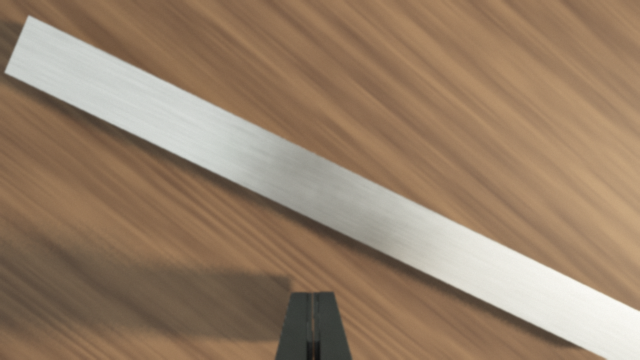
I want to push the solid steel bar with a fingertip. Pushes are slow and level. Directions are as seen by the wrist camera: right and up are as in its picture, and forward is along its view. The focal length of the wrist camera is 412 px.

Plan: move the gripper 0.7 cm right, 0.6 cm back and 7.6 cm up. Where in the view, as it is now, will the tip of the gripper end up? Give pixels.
(336, 73)

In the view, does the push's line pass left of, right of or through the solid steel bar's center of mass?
Left of it

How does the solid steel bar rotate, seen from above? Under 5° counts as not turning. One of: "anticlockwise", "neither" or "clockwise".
clockwise
